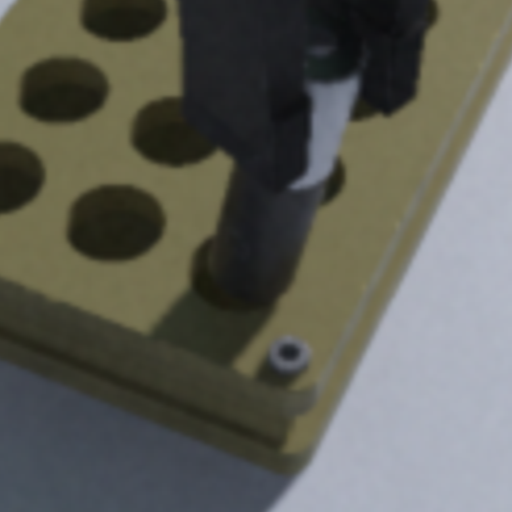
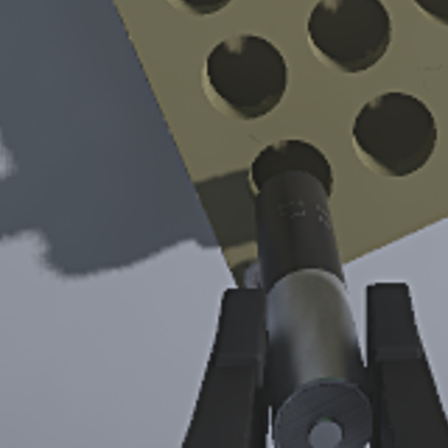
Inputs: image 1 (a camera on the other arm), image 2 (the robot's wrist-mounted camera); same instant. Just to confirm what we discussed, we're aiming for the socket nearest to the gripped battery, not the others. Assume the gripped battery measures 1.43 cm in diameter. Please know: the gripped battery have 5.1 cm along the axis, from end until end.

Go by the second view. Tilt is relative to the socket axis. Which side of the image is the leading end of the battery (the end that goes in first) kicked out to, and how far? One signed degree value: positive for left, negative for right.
7°
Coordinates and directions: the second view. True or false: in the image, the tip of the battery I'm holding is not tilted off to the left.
False
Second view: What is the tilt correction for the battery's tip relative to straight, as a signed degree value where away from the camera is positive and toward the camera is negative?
+6°
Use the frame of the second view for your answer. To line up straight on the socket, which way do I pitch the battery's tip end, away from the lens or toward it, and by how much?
Away from the lens, 6°
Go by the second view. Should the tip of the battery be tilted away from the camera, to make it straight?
Yes
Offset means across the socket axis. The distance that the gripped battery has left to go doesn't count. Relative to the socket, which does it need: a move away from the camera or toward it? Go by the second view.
toward
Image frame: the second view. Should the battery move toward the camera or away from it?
toward
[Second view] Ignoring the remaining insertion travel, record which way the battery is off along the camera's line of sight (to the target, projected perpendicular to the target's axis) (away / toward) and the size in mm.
Away, 2.7 mm
